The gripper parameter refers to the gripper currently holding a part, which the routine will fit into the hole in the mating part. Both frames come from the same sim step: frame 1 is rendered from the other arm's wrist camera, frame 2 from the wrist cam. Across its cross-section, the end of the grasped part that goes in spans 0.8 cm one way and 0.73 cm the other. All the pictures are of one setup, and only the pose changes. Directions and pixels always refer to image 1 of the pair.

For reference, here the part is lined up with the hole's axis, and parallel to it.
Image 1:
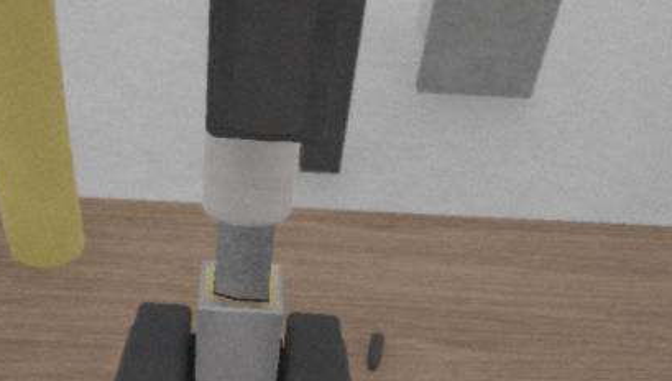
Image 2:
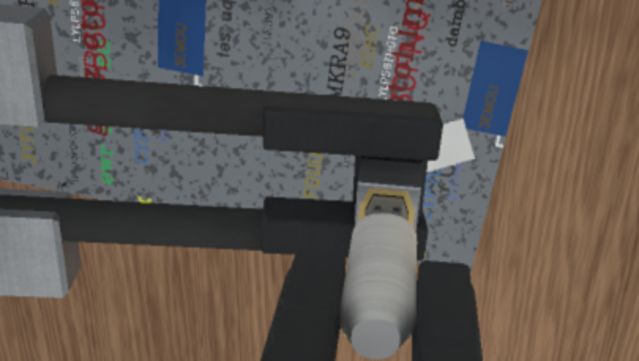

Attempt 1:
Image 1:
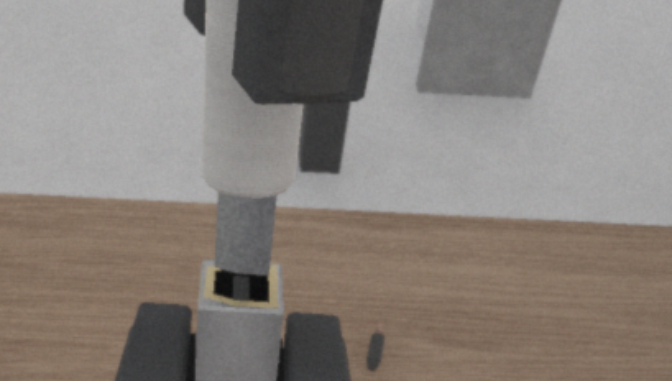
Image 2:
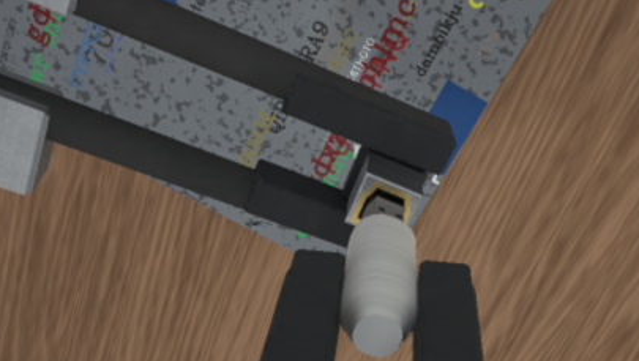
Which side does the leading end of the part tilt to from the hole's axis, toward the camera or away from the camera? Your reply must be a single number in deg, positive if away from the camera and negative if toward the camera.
0
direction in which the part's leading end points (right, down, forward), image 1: [-0.06, 0.77, 0.64]

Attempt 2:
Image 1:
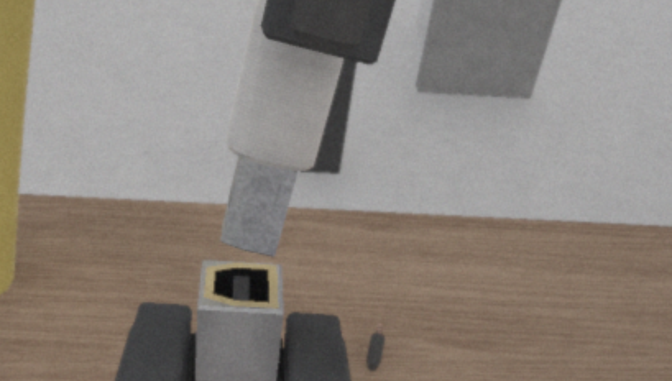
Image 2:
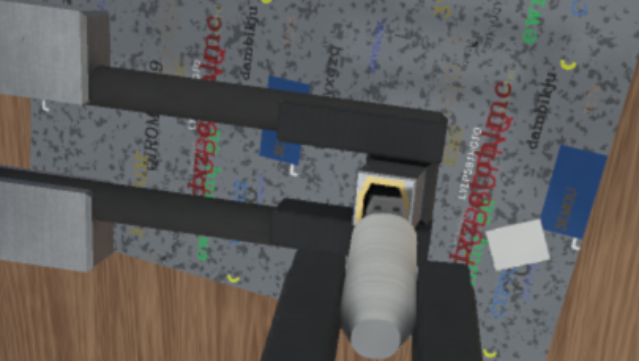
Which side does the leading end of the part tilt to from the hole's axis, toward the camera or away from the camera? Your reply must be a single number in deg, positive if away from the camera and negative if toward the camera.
-11
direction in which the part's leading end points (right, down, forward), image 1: [-0.23, 0.85, 0.48]

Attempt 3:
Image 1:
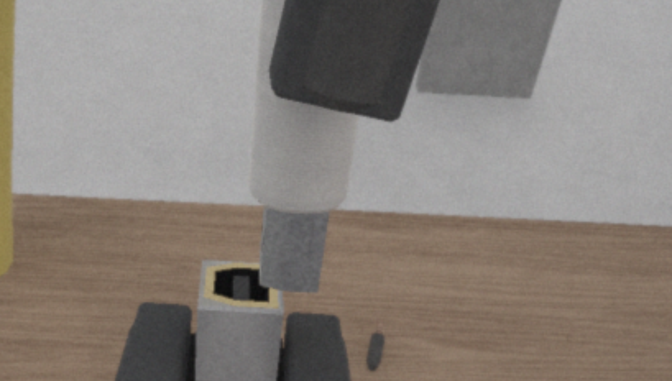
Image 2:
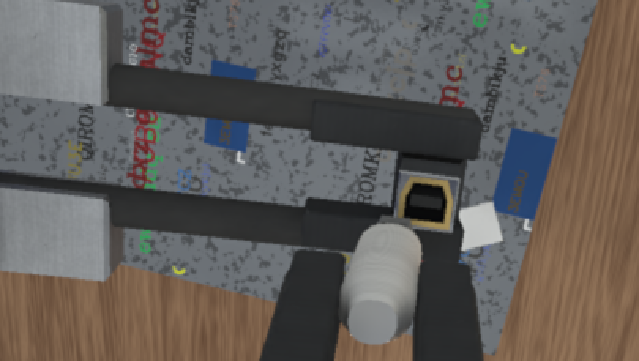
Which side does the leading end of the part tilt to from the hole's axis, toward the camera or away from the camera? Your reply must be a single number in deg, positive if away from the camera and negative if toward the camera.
0
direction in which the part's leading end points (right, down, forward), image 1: [-0.06, 0.76, 0.65]

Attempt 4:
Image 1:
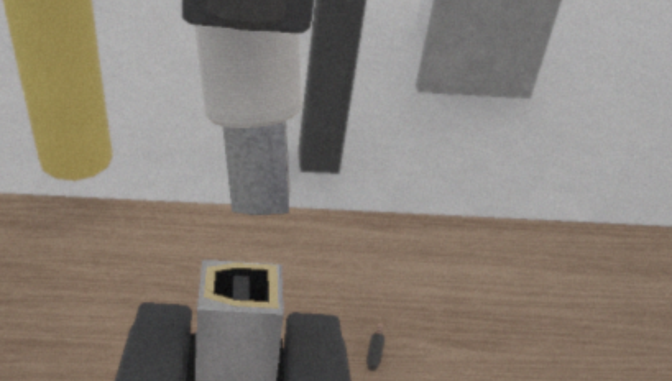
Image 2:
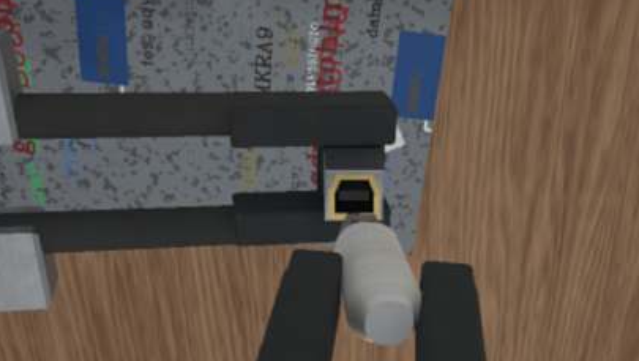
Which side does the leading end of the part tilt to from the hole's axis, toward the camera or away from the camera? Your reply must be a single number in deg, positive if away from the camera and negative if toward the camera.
-2
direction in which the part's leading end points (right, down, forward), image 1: [0.09, 0.78, 0.62]
